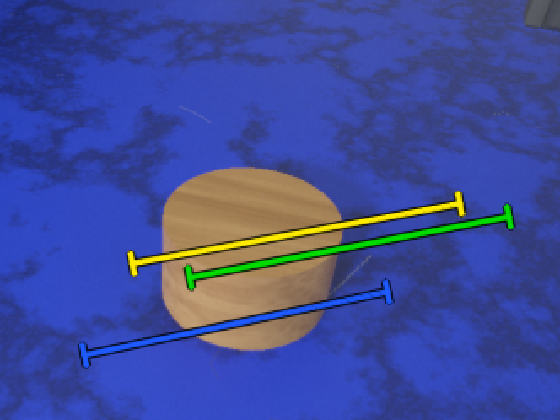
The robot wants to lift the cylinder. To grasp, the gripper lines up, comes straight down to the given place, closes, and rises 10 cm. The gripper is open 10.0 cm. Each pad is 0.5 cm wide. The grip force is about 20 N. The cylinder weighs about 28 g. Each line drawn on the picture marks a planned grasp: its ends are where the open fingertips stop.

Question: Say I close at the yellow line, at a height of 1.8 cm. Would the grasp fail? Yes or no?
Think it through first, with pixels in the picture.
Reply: Open fingertips: [132, 263] and [459, 203]
Way in: clear.
The fingers overlap it by 0.9 cm from their tips.
Width at the pads: 4.7 cm
Once gripped, the pads press on it head-on.
Weight: about 28 g
Center of mass: [247, 255], 0.1 cm horizontally from the middle of where it's gripped
The pads can hold that.
Answer: No
